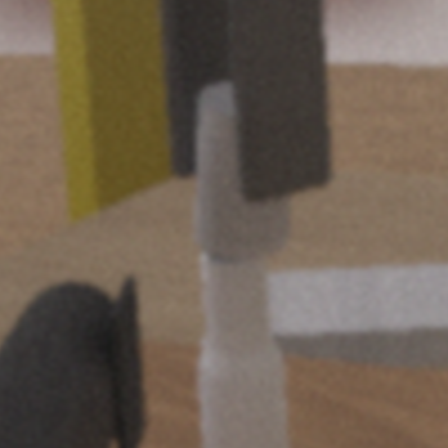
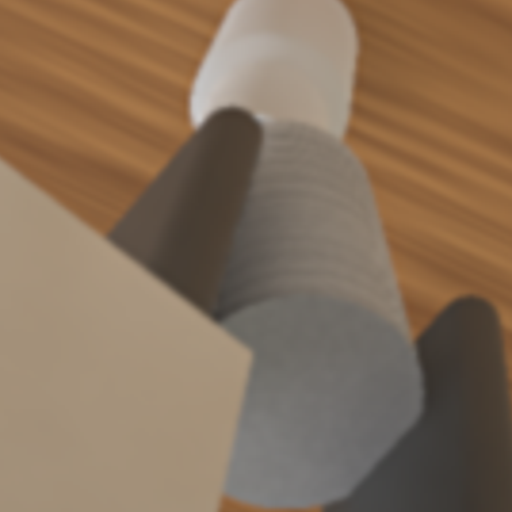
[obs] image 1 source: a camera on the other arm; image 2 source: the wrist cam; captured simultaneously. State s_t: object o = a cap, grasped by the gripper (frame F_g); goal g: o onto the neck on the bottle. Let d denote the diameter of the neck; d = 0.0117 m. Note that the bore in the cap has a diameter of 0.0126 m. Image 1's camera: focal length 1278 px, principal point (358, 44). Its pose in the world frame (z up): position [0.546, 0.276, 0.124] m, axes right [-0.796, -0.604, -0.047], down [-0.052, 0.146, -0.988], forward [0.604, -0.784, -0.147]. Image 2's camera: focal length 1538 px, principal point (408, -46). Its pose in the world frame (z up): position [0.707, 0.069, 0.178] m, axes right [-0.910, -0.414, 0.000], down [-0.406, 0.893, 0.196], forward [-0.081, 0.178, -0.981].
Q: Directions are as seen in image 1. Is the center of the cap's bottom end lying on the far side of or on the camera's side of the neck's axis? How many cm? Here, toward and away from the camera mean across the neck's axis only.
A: Camera's side, 0.21 cm
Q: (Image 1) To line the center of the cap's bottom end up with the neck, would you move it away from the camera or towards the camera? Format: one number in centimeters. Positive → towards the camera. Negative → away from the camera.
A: -0.21
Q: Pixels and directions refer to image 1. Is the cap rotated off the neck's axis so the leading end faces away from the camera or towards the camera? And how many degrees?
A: Away, 10.7 degrees
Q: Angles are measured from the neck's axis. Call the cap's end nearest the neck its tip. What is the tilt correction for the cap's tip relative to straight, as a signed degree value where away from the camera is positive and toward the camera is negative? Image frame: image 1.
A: -10.7°
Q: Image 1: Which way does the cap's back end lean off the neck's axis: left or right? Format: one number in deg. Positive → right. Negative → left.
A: +5.5
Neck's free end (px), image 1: (233, 252)
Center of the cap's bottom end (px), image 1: (242, 238)
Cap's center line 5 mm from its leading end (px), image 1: (243, 212)
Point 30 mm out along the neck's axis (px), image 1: (223, 88)
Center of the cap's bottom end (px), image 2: (271, 210)
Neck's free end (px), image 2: (247, 180)
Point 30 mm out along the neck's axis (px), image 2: (200, 336)
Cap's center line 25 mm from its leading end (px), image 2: (296, 390)
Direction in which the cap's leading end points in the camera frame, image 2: [-0.15, -0.33, 0.93]
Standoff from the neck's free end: 0.32 cm
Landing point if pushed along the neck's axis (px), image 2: (275, 196)
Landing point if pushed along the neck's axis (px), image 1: (243, 255)
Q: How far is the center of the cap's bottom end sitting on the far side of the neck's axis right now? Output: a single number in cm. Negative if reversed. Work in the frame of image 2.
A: +0.08
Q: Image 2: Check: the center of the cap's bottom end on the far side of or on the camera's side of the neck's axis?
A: Far side
